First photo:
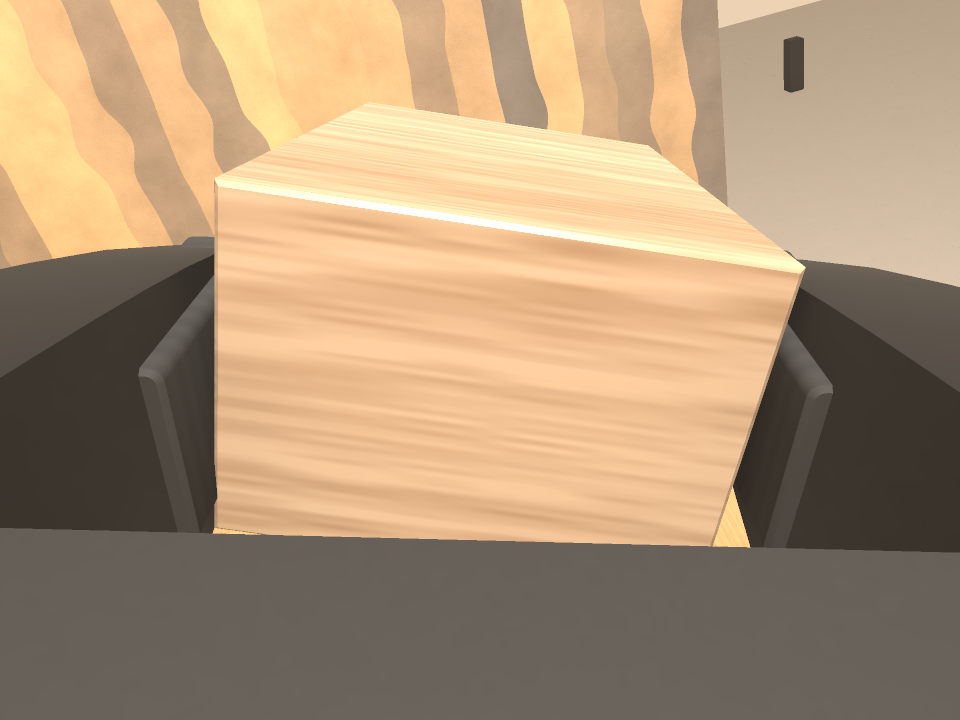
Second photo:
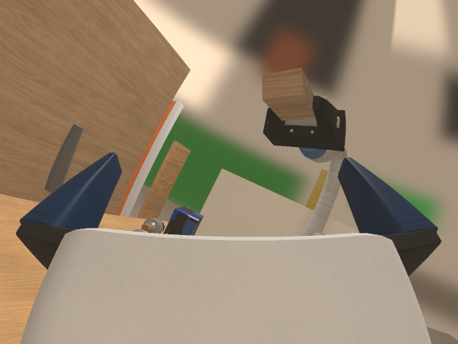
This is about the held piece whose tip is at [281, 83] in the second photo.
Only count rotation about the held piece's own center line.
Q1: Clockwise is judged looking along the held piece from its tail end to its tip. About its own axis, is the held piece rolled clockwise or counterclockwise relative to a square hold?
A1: Clockwise

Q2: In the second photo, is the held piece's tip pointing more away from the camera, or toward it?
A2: Toward
